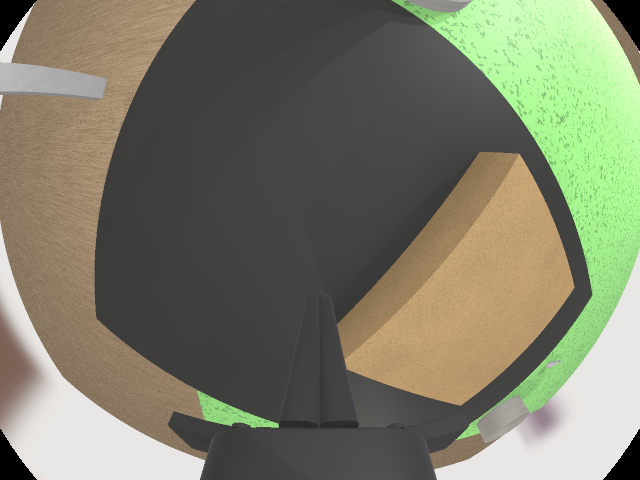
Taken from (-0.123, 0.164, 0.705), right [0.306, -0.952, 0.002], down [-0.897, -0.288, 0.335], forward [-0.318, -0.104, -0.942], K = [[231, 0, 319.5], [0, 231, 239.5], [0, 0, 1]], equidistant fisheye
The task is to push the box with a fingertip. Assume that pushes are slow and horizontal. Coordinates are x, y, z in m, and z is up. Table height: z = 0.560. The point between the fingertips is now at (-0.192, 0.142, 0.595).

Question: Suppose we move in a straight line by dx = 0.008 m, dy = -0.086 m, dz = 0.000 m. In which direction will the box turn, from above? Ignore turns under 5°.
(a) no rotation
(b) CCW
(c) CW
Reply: a

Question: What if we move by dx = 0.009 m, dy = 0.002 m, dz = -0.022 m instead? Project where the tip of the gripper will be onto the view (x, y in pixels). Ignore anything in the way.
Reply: (320, 266)

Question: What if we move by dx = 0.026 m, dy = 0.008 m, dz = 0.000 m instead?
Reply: (319, 252)

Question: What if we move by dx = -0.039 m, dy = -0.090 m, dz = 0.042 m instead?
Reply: (432, 405)
